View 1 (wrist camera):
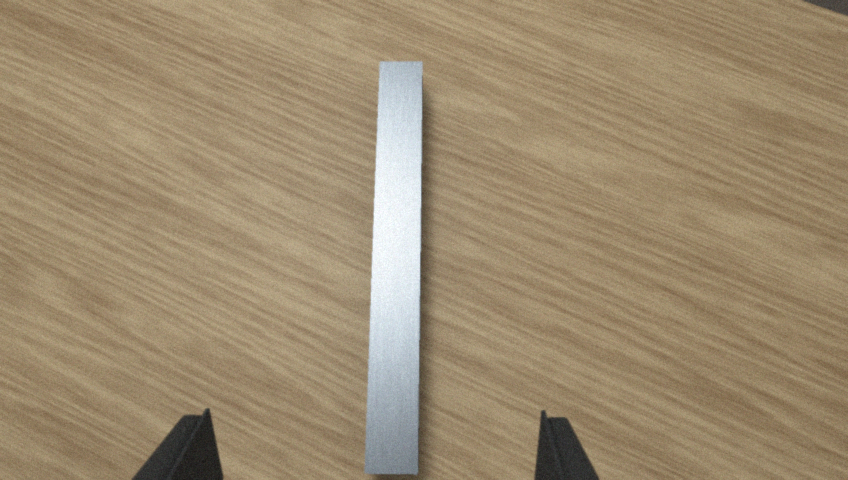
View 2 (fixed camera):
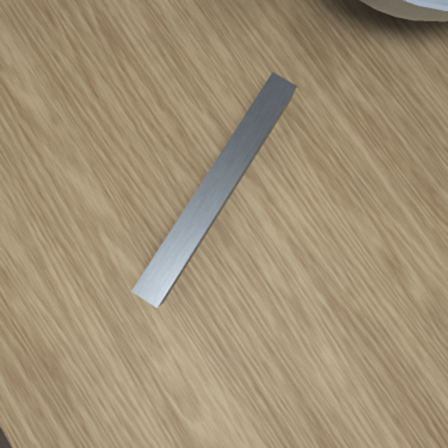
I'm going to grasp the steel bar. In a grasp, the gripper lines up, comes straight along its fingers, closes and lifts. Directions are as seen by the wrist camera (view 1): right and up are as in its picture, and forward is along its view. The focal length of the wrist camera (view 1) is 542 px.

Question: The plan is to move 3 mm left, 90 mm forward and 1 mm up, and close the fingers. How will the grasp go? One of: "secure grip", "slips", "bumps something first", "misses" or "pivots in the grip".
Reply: misses
